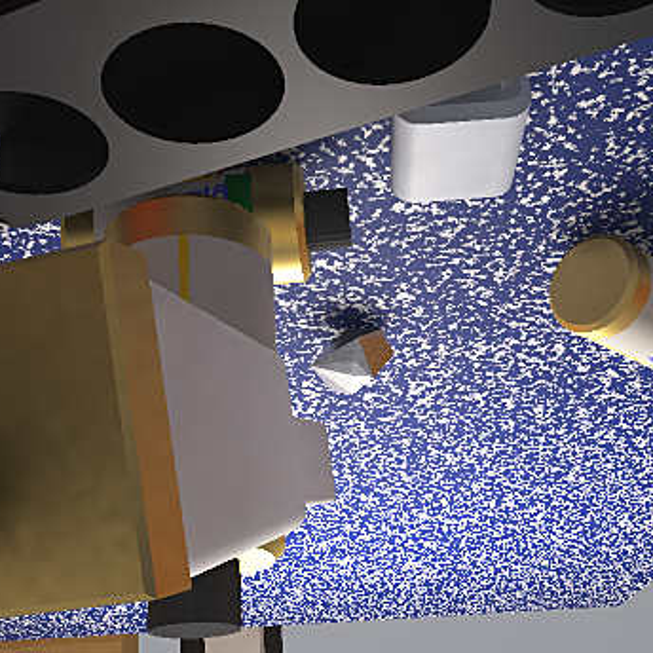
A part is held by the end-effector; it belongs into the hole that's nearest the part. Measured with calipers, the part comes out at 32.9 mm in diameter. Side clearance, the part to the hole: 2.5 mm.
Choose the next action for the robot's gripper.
It's lined up and straight, so guide it straight in.
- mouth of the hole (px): (193, 88)
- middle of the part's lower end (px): (187, 234)
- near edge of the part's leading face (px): (186, 193)
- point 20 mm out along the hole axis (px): (195, 170)
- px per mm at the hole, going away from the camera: 3.2
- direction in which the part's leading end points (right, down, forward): [-0.05, -0.95, 0.32]
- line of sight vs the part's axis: 59 degrees
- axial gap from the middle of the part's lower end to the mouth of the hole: 34.2 mm
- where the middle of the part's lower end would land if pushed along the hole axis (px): (185, 90)
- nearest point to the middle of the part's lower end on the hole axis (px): (196, 232)
